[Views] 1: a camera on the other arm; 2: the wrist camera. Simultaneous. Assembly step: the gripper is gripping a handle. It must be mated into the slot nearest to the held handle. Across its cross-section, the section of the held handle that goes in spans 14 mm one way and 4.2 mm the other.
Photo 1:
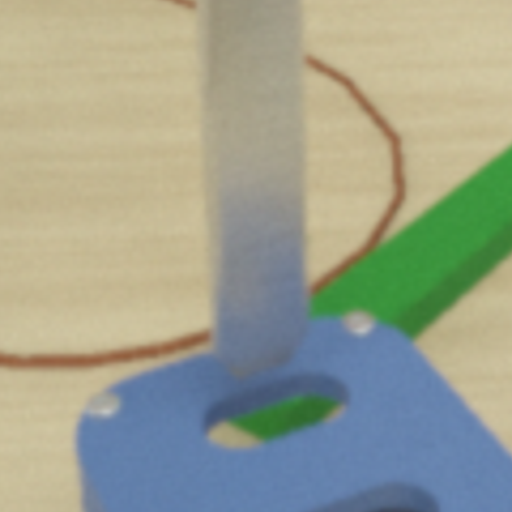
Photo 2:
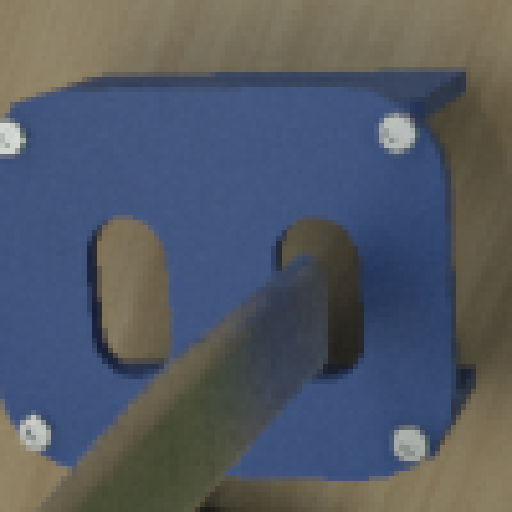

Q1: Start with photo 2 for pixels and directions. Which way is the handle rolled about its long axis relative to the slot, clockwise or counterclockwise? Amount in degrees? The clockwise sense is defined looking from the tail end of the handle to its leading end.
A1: 0.0 deg

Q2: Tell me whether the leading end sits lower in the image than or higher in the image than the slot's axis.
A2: Higher

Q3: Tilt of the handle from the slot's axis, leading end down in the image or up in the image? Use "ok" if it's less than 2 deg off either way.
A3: ok

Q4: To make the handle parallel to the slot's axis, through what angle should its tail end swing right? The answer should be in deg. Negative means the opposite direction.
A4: 0.0
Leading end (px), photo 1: [262, 364]
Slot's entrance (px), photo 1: [277, 409]
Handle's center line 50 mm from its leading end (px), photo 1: [251, 28]
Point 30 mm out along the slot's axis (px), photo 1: [271, 218]
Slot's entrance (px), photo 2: [318, 300]
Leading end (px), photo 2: [317, 303]
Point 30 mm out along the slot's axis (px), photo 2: [248, 368]
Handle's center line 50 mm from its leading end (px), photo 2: [181, 436]
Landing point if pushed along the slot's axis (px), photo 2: [330, 290]
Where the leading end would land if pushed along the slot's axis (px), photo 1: [263, 405]
